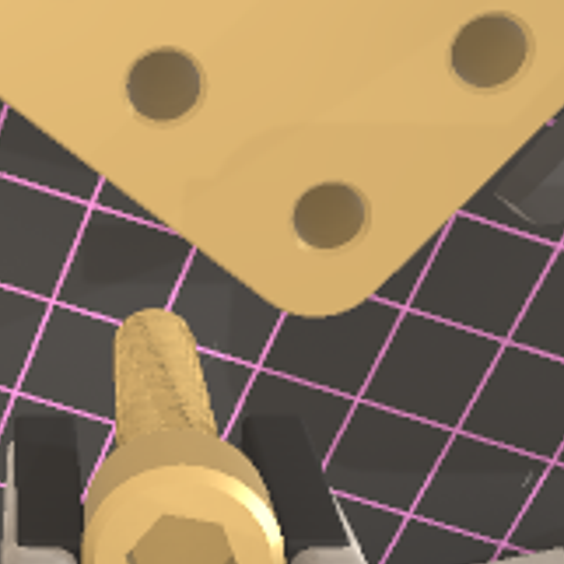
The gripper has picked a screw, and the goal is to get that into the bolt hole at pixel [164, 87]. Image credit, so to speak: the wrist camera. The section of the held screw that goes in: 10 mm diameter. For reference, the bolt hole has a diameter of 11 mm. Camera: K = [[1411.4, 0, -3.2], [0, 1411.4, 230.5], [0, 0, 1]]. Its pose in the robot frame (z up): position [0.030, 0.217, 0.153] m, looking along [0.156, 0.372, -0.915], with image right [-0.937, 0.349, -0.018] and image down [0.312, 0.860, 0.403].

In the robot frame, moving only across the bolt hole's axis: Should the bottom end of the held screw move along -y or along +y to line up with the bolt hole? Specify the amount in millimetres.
14.3 mm -y

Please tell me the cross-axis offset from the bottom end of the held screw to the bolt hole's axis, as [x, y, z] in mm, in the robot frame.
[-10.5, -14.3, 0.0]

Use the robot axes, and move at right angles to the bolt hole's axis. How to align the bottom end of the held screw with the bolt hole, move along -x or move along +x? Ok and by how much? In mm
10.5 mm -x
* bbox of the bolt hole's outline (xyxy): [127, 52, 201, 122]

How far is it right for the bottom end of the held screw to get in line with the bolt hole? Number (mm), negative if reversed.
8.9
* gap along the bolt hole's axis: 49.4 mm
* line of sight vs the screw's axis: 14.7°

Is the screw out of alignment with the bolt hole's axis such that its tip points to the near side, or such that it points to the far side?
far side

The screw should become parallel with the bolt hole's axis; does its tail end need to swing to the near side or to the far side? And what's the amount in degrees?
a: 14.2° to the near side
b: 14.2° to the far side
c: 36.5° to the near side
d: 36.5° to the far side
b
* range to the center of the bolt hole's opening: 21.3 cm

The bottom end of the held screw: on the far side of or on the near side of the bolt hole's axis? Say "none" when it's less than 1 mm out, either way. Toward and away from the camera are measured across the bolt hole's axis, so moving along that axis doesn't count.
far side

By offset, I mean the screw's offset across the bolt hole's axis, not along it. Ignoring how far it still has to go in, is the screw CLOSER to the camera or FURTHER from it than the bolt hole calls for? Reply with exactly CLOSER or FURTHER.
FURTHER
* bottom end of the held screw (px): (154, 346)
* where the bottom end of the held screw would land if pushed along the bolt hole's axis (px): (127, 193)
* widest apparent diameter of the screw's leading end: 79 px
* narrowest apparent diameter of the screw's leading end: 76 px

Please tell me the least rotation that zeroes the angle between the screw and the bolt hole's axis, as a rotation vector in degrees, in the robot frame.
[-14, 2, 0]
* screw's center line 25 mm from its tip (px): (162, 406)
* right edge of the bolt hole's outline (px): (200, 79)
